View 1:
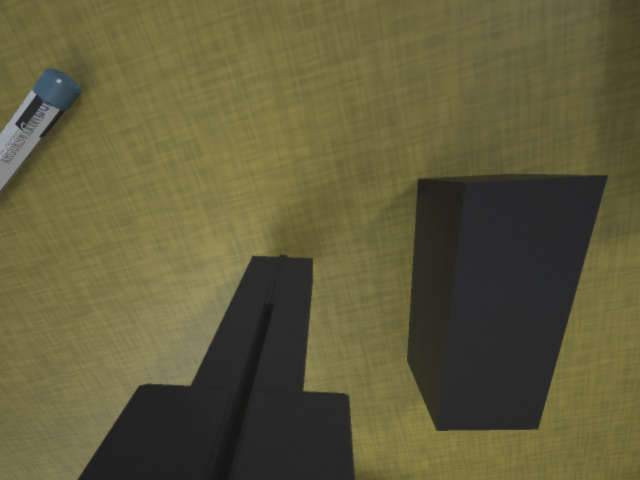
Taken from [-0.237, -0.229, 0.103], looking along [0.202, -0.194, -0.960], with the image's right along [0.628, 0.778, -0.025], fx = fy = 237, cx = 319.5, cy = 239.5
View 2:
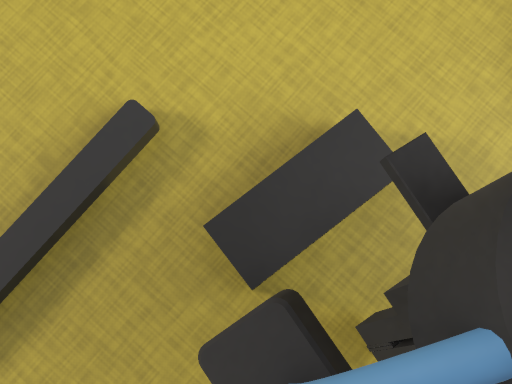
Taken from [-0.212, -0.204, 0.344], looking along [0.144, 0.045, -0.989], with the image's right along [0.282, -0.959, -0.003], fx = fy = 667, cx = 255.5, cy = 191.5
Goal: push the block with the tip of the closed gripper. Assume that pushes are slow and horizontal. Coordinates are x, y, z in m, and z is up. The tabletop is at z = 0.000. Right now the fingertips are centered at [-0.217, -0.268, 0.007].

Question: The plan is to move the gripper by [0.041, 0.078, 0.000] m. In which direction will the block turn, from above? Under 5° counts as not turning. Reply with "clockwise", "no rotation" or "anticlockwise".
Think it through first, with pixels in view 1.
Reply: The push goes from [284, 266] to [495, 228].
In view 1, it goes mostly right.
The center of mass is at [475, 298]. Projected to the push's height, it's at [461, 286].
The push's line passes above the center of mass.
Pushing right, above the center of mass, turns it clockwise.
Answer: clockwise

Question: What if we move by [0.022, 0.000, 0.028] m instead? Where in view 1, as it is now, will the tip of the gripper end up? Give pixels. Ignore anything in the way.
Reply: [313, 346]

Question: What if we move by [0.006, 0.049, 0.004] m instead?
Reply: [388, 209]
